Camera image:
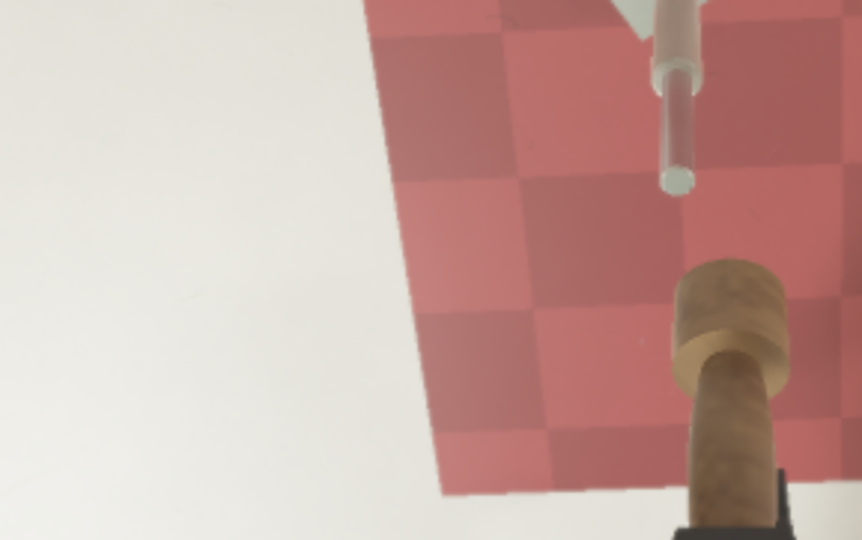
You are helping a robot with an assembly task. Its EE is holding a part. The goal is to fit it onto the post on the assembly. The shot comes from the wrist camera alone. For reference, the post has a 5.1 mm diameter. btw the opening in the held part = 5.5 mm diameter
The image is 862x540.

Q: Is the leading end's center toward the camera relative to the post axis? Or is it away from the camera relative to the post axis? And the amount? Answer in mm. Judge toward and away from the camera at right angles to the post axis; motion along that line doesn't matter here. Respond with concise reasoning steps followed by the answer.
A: Leading end at (730, 296), post at (677, 182)
Gap along the axis ≈ 26.8 mm
Pushed straight on, it lands at (723, 185)
Its miss has a component of 4.4 px away from the camera
Scale that way ≈ 5.84 px/mm
Offset = 4.4 / 5.84 = 0.8 mm
=> 0.8 mm away

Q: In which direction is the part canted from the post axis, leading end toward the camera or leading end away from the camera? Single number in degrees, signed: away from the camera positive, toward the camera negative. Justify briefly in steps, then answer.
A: If it were straight, the part would be seen about 37° from end-on
It's seen about 47° from end-on
Its rear end leans 47 - 37 = 10° away from the camera, so its leading end points toward the camera
=> -10

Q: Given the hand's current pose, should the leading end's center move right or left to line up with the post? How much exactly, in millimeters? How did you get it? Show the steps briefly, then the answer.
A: Leading end at (730, 296), post at (677, 182)
Gap along the axis ≈ 26.8 mm
Pushed straight on, it lands at (723, 185)
Its miss has a component of 45.7 px right
Scale that way ≈ 6.84 px/mm
Offset = 45.7 / 6.84 = 6.7 mm
=> 6.7 mm left
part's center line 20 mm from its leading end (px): (731, 423)
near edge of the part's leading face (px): (729, 256)
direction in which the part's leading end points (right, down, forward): [0.03, -0.58, 0.81]
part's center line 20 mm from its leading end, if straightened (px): (736, 401)
